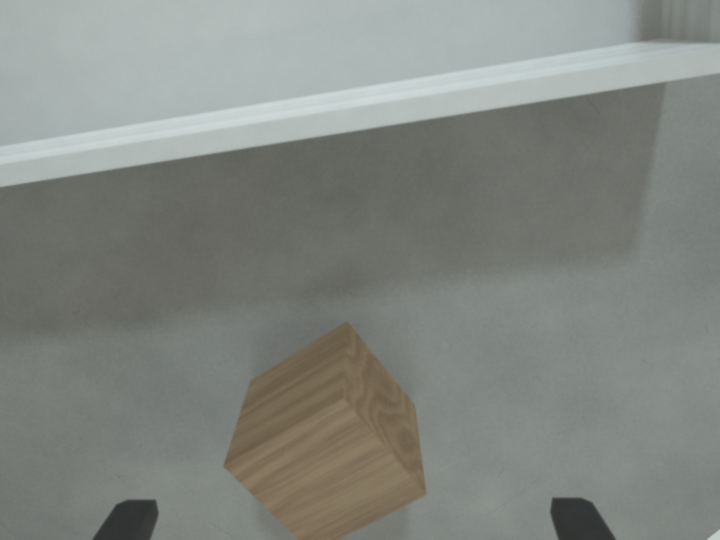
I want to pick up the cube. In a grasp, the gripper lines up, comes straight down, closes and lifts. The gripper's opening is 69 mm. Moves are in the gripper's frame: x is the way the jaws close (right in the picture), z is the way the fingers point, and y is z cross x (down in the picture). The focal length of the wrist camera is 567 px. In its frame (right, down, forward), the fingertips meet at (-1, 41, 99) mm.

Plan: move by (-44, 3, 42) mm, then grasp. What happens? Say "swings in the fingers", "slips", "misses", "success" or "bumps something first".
bumps something first

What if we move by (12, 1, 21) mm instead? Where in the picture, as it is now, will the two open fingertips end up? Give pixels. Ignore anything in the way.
(250, 432) and (579, 430)

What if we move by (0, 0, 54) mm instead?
(226, 343) and (488, 341)

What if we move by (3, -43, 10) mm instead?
(155, 256) and (586, 252)

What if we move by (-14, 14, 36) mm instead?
(160, 434) and (443, 433)

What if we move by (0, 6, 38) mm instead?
(214, 399) and (500, 397)

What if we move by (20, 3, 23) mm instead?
(286, 430) and (609, 428)

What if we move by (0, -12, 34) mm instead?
(200, 344) and (511, 342)
